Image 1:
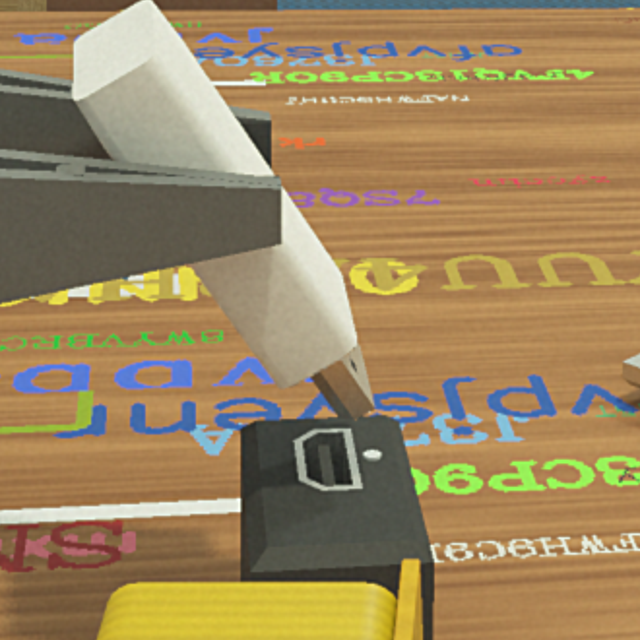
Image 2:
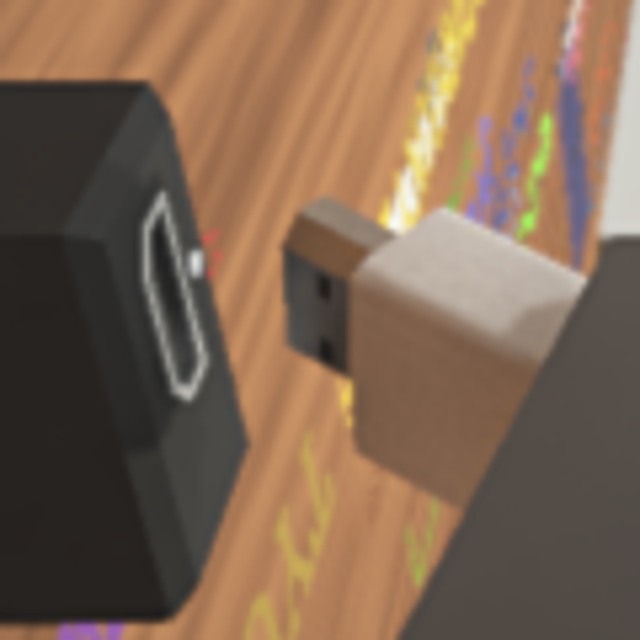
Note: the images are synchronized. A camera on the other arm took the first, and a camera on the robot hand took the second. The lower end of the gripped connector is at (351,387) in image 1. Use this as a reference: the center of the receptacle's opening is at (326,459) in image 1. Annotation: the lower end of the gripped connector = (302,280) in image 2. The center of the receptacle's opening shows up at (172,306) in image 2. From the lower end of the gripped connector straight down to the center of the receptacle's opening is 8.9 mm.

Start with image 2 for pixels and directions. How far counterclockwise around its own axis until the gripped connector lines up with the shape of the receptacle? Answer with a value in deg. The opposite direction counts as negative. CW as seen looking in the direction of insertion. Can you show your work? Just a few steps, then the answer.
Across its tip, its midline runs from (281,295) to (323,265)
Matched to the receptacle, that would run from (281,295) to (323,265)
So it's rolled about 0°
Answer: 0
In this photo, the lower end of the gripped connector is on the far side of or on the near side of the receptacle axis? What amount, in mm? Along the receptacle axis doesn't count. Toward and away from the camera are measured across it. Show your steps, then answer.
Image 2: tip at (302,280), receptacle at (172,306)
Image 1: tip at (351,387), receptacle at (326,459)
Let g be the gap along the axis, d the offset away from image 2's camera, and s the offset downward in image 2
s ≈ -1.8 mm
In image 2 it looks 9.2 mm out along the axis: 0.95 g + 0.32 d = 9.2
In image 1 it looks 2.9 mm across the axis (right is positive): 0.84 d - 0.55 s = 2.9
Solving: g = 8.9 mm, d = 2.3 mm
Answer: Far side, 2.3 mm
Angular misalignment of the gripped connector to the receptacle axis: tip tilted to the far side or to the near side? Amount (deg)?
Far side, 21°
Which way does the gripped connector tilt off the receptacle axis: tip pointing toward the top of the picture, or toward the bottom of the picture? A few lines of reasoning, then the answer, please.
Tip at (302,280)
10 mm back along its center line: (406,335)
If it were straight, that would be at (436,278)
The difference has a component of 56.4 px toward the bottom of the picture
At about 13.4 px/mm, that's 56.4 / 13.4 = 4.2 mm
Its tail end leans asin(4.2 / 10) = 25° that way, so its tip points toward the top of the picture
Answer: Up
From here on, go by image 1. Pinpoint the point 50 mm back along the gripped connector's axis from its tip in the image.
(116,51)
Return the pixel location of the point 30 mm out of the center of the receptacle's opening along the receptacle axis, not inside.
(328,216)
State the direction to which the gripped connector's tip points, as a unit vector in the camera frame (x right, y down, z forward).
[0.45, 0.77, 0.44]
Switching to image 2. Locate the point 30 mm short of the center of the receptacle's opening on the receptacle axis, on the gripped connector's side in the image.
(580,299)
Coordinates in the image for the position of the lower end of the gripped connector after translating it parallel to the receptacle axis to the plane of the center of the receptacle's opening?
(182,282)
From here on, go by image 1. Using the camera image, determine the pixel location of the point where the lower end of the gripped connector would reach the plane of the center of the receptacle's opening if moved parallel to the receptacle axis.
(351,457)
